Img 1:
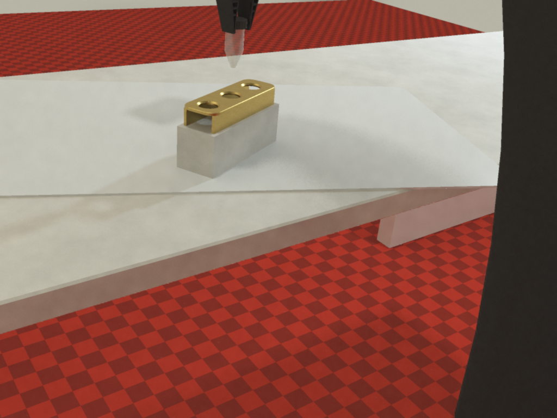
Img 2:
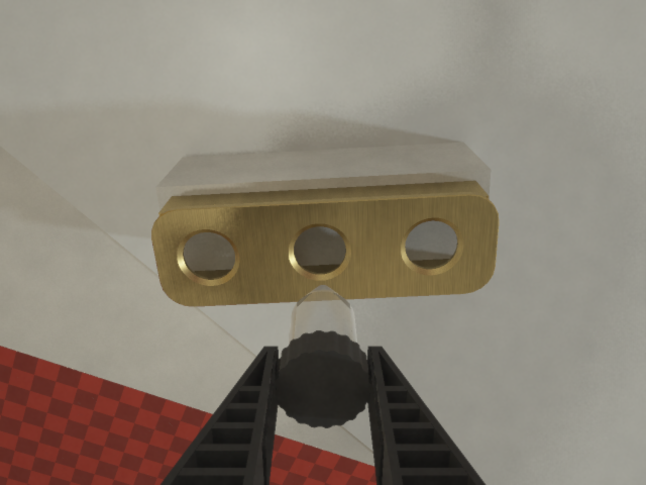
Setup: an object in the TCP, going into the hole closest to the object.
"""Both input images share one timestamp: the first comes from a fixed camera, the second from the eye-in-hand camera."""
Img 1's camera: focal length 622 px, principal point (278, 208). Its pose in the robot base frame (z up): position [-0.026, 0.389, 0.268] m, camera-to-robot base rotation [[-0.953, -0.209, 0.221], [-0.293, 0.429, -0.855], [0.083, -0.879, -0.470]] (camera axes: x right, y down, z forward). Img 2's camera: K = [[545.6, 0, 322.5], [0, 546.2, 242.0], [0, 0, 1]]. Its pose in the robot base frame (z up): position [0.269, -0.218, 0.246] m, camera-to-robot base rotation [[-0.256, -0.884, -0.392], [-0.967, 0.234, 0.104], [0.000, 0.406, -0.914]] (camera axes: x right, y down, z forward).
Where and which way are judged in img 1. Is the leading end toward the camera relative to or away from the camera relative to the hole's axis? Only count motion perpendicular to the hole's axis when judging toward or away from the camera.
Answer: away
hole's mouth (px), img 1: (231, 95)
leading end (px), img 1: (233, 67)
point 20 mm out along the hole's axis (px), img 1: (231, 76)
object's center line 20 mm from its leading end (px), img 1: (234, 47)
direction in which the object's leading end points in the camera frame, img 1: [-0.08, 0.88, 0.47]
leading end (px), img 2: (322, 291)
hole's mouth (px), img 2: (319, 252)
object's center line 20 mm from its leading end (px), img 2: (322, 325)
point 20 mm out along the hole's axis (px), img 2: (319, 278)
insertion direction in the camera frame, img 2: [0.00, -0.41, 0.91]
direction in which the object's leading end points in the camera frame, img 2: [0.00, -0.41, 0.91]
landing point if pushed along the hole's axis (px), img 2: (322, 252)
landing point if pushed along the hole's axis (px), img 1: (231, 94)
